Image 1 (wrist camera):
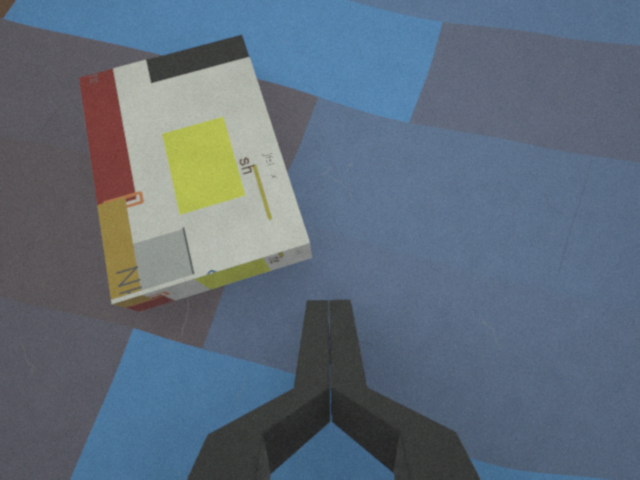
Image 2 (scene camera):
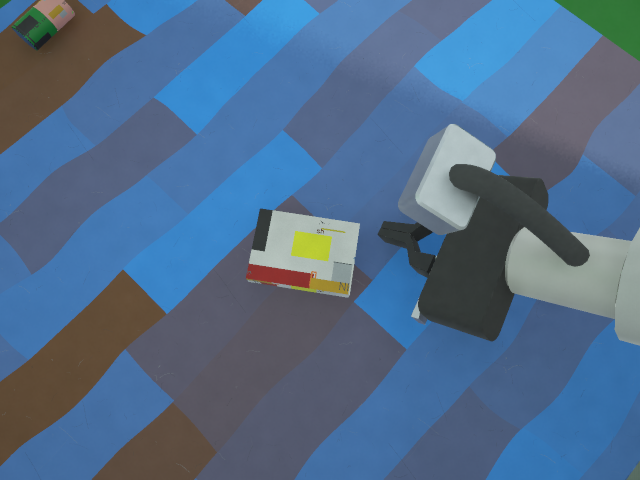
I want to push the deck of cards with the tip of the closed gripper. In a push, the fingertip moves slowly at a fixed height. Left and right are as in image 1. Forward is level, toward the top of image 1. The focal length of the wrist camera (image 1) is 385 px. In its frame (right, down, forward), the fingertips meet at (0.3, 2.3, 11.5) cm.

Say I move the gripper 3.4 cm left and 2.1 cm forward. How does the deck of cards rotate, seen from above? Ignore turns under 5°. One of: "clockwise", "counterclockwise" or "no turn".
clockwise

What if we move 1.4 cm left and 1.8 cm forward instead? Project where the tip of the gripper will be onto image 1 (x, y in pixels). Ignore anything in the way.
(283, 259)

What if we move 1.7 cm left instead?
(273, 317)
